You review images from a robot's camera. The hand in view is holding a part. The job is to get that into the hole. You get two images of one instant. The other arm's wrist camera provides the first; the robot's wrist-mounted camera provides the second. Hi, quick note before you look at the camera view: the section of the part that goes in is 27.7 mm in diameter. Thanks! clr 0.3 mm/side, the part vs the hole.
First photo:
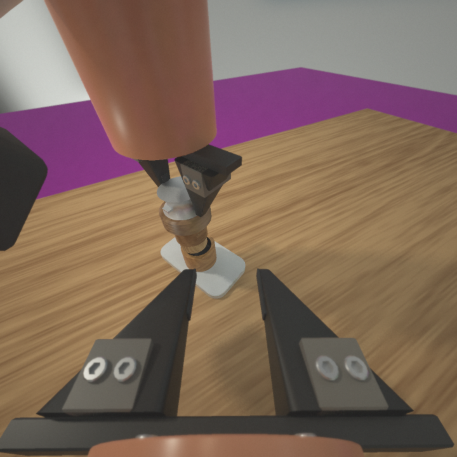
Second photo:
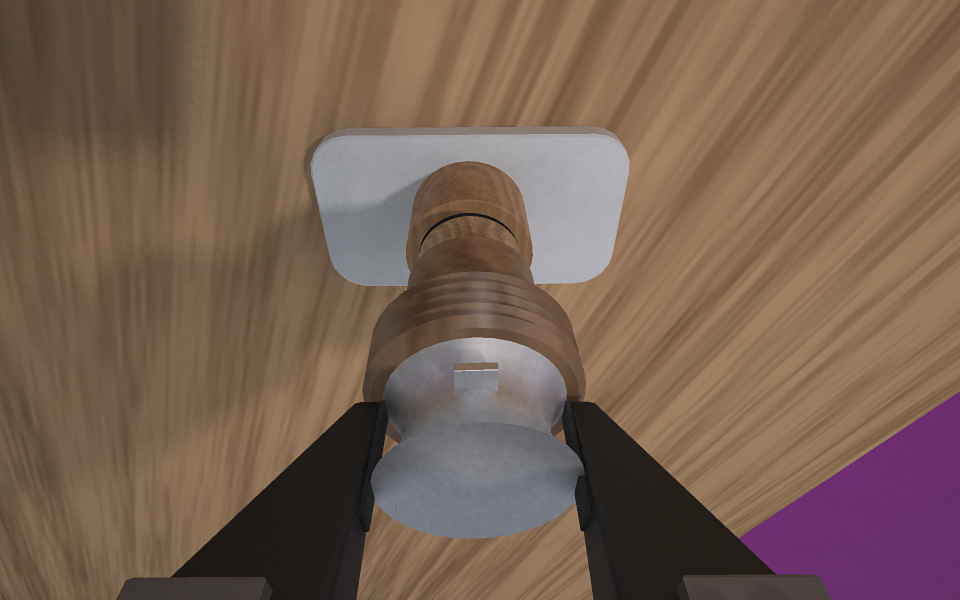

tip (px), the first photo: (194, 243)
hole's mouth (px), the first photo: (197, 244)
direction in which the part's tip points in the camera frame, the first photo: [0.04, 0.69, 0.72]
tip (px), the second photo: (469, 258)
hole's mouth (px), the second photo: (469, 257)
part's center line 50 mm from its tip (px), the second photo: (475, 402)
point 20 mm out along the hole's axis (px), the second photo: (470, 301)
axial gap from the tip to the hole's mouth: 6.3 mm
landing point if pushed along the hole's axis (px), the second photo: (469, 245)
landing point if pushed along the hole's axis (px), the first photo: (195, 247)
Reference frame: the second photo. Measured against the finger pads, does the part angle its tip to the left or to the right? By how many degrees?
left, 2 deg
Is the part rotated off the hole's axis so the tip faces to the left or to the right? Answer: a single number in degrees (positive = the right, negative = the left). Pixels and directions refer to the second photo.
-1
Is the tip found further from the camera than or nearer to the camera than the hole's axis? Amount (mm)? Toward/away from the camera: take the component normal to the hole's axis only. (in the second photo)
nearer, 4.0 mm
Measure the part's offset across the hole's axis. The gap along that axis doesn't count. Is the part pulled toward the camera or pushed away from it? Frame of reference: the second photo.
pulled
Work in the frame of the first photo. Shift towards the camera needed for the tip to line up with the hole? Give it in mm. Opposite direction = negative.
-2.2
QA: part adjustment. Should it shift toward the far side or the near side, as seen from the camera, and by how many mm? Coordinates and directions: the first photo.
Far side, 2.2 mm
